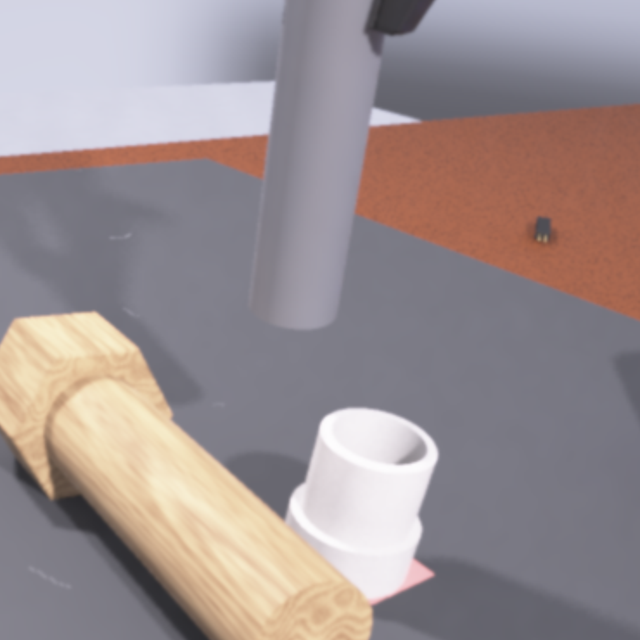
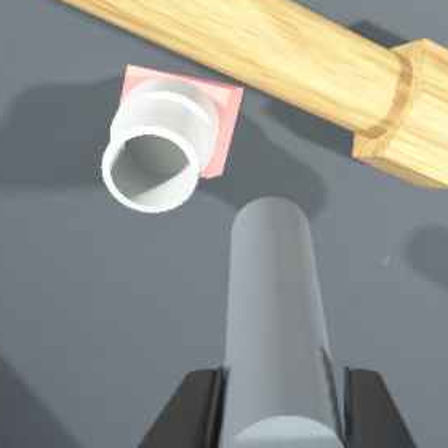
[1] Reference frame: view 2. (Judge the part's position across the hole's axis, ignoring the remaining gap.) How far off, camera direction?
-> 3.1 mm too far from the camera.
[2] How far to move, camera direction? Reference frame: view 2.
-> 3.1 mm toward the camera.
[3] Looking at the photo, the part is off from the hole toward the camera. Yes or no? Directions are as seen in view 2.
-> No
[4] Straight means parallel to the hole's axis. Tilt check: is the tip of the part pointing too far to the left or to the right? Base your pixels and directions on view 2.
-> left
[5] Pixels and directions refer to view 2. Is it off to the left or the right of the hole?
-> right
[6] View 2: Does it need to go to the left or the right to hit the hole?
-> left
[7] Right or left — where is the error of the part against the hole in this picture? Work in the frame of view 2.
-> Right
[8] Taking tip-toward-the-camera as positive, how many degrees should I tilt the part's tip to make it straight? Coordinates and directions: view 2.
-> 5 degrees
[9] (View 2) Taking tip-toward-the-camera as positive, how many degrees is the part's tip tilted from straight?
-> -5 degrees
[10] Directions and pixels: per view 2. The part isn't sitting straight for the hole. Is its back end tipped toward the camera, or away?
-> Toward
